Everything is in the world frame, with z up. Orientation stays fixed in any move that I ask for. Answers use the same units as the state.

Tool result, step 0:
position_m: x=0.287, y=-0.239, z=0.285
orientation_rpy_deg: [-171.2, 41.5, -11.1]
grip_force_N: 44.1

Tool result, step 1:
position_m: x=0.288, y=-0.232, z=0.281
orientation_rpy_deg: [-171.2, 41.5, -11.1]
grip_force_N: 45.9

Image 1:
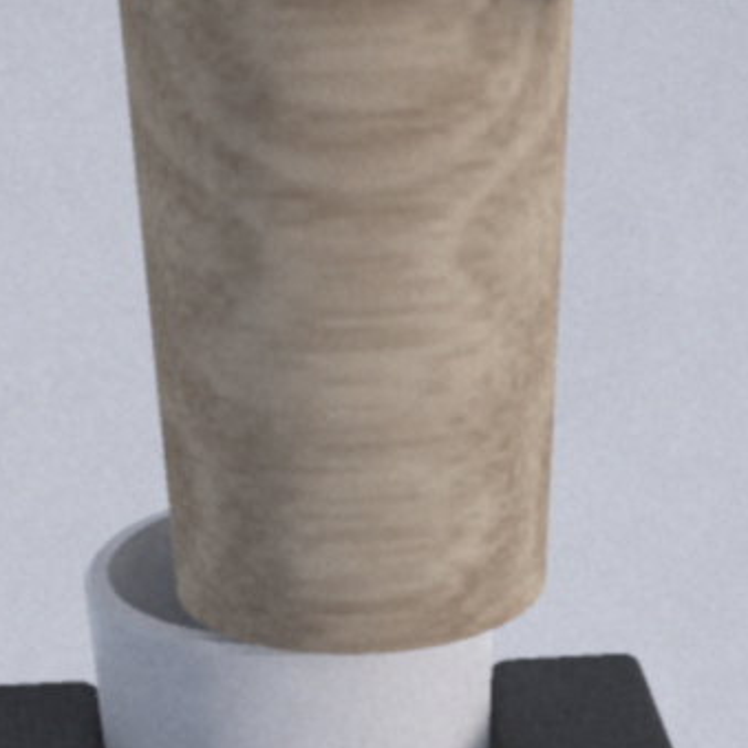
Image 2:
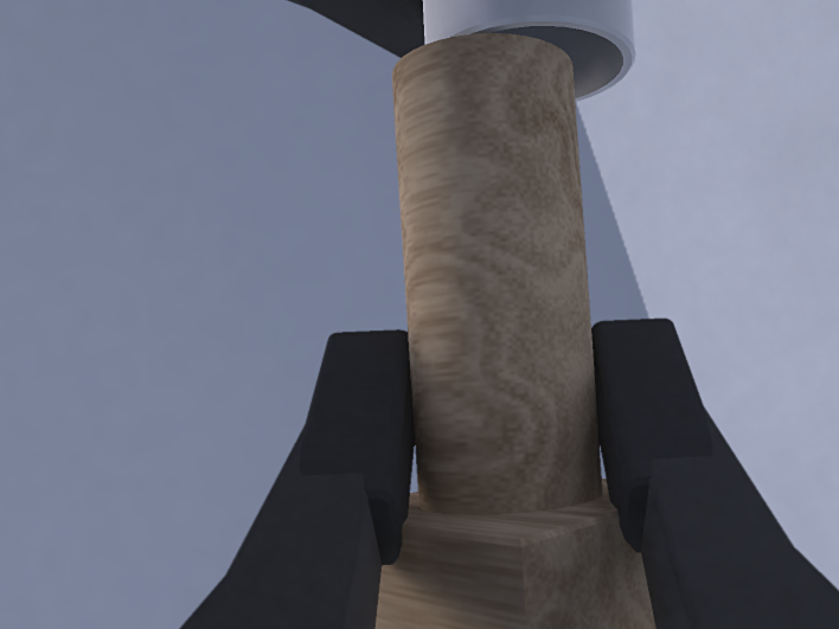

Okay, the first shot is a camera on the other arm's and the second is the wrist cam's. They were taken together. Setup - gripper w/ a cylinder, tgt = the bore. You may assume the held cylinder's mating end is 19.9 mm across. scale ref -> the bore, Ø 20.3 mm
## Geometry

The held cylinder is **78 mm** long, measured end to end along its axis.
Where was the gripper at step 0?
x=0.287, y=-0.239, z=0.285
